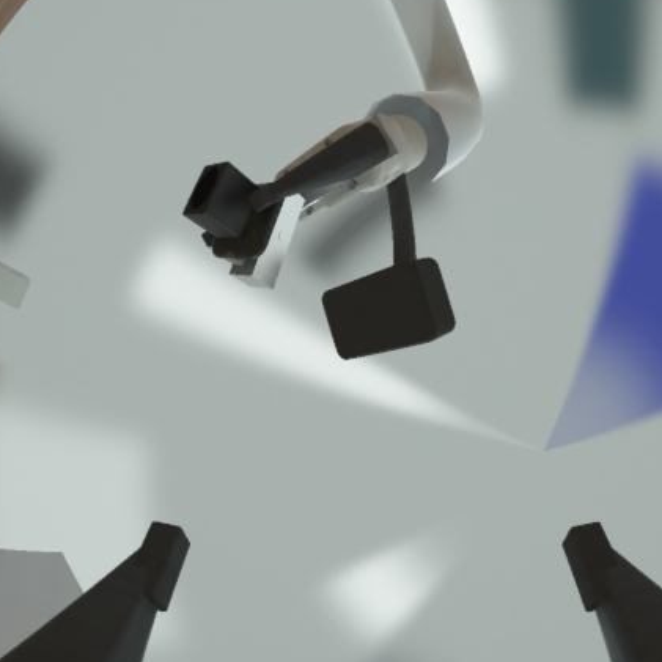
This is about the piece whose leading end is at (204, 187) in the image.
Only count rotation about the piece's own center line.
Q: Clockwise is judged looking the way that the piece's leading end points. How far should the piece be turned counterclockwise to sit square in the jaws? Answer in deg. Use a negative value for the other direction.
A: -15

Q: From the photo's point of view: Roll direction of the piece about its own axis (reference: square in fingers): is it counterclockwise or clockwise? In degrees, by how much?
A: clockwise, 15 deg

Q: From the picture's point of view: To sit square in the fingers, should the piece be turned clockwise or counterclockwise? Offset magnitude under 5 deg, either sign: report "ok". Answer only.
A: counterclockwise

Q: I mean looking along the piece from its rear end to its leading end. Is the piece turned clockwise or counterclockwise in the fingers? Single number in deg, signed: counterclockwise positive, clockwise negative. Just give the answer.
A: 15
